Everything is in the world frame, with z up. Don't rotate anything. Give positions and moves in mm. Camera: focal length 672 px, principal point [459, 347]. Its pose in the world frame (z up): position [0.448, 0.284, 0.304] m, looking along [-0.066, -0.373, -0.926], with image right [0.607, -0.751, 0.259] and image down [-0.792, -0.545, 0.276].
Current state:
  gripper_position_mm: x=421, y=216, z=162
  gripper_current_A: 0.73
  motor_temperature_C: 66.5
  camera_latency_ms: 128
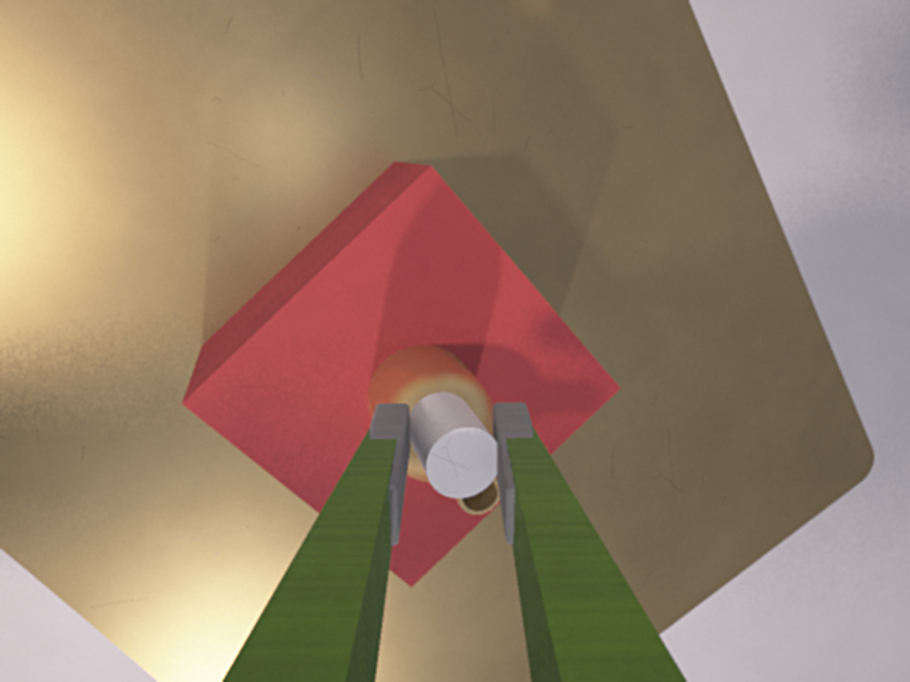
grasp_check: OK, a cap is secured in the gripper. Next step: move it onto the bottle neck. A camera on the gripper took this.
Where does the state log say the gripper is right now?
x=421, y=216, z=162
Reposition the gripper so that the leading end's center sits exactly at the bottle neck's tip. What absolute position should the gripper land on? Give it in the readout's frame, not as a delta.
x=410, y=191, z=155
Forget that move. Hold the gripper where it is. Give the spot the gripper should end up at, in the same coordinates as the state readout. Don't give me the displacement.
x=421, y=216, z=162
